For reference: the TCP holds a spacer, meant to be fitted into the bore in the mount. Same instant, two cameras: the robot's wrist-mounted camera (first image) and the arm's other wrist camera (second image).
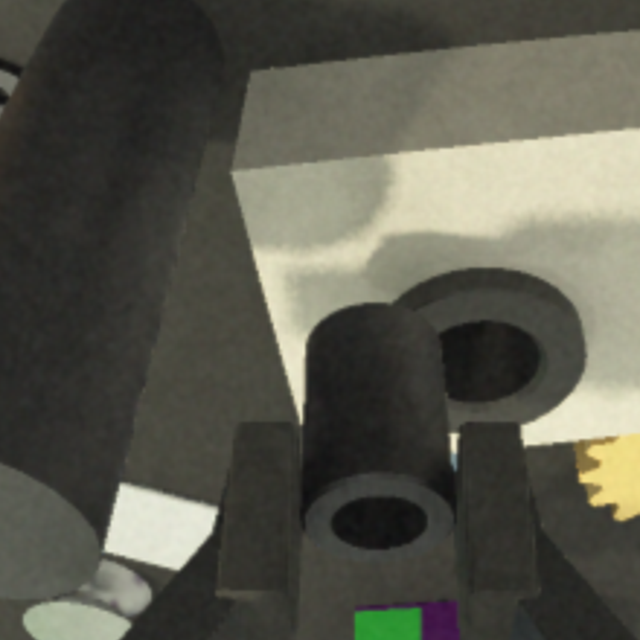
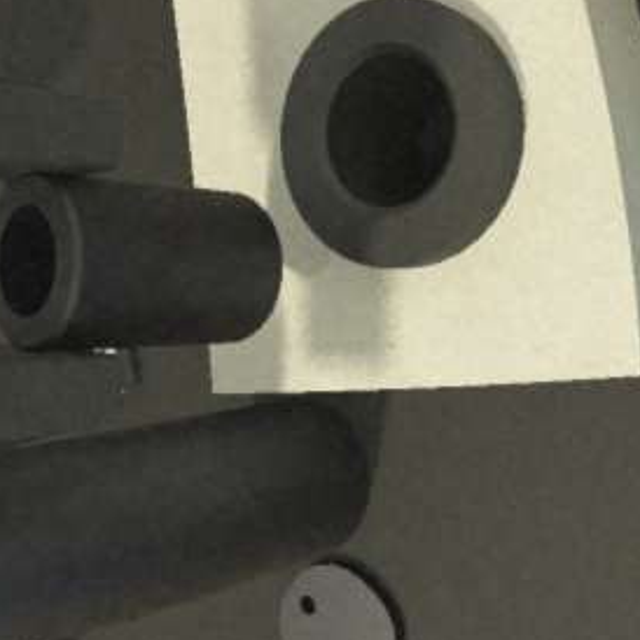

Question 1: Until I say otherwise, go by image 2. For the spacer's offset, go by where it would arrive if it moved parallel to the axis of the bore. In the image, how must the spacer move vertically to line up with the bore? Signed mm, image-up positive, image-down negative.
+19.1 mm
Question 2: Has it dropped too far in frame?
Yes
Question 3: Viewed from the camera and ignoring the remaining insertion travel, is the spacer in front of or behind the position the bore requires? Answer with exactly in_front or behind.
behind
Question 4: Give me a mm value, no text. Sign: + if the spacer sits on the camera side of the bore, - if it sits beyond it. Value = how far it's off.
-14.2
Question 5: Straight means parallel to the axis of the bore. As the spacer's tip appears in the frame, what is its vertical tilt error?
Tip tilted down
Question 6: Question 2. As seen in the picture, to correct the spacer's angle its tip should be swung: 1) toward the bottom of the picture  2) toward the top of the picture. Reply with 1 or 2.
2
